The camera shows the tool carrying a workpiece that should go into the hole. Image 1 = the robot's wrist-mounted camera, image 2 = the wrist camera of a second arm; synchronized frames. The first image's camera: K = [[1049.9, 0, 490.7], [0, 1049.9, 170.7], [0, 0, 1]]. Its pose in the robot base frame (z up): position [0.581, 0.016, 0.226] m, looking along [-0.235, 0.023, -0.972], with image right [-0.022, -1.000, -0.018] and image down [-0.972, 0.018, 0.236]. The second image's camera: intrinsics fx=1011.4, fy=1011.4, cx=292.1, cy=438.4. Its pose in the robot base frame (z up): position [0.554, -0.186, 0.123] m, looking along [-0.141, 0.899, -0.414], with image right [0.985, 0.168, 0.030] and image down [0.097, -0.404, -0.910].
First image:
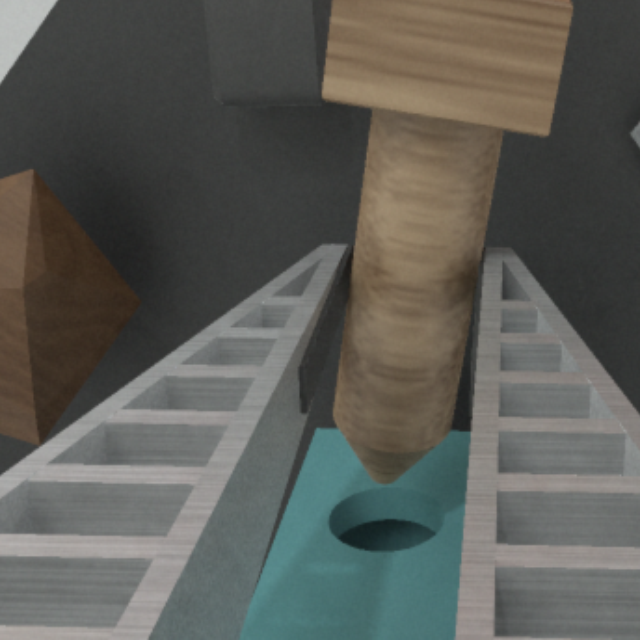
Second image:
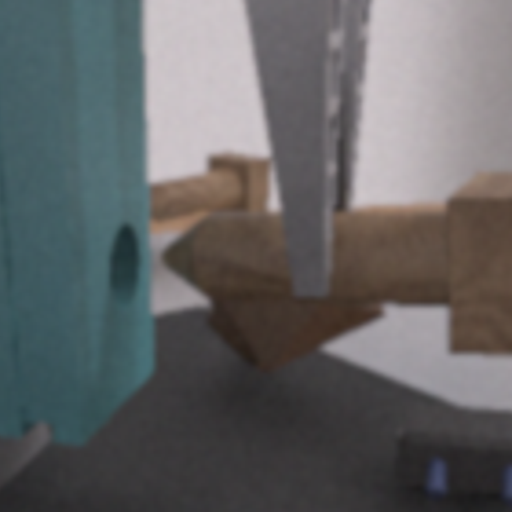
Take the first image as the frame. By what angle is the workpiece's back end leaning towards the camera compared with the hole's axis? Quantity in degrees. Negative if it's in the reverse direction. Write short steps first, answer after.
If it were straight, the workpiece would be seen about 60° from end-on
It's seen about 53° from end-on
Its back end leans 60 - 53 = 7° nearer to the camera, so its tip points further from the camera
Answer: 7
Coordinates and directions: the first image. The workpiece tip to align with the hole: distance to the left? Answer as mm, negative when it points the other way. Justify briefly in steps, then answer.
Tip at (383, 475), hole at (386, 517)
Gap along the axis ≈ 10.2 mm
Pushed straight in, it lands at (384, 527)
Its miss has a component of 2.7 px to the left
Scale that way ≈ 5.69 px/mm
Offset = 2.7 / 5.69 = 0.5 mm
Answer: -0.5
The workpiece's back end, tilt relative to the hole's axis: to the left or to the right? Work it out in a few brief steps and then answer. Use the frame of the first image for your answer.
Tip at (383, 475)
50 mm back along its center line: (424, 212)
If it were straight, that would be at (380, 196)
The difference has a component of 43.2 px to the right
At about 6.29 px/mm, that's 43.2 / 6.29 = 6.9 mm
Its back end leans asin(6.9 / 50) = 8° that way, so its tip points to the left
Answer: right
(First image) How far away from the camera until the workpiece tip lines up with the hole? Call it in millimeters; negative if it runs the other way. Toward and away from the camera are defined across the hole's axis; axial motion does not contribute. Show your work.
The first image: tip at (383, 475), hole at (386, 517)
The second image: tip at (166, 256), hole at (125, 266)
Let g be the gap along the axis, d the offset away from the first image's camera, and s the offset to the right in the first image
s ≈ -0.5 mm
In the first image it looks 7.0 mm out along the axis: 0.85 g + 0.53 d = 7.0
In the second image it looks -3.1 mm across the axis (down is positive): 0.92 d + 0.39 s = -3.1
Solving: g = 10.2 mm, d = -3.2 mm
Answer: 3.2
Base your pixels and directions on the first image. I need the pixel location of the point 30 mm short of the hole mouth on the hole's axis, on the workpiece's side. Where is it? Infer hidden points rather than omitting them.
(384, 361)
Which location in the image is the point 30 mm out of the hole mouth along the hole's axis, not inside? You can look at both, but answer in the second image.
(247, 277)
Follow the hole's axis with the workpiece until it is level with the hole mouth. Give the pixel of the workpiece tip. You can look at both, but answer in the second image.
(124, 253)
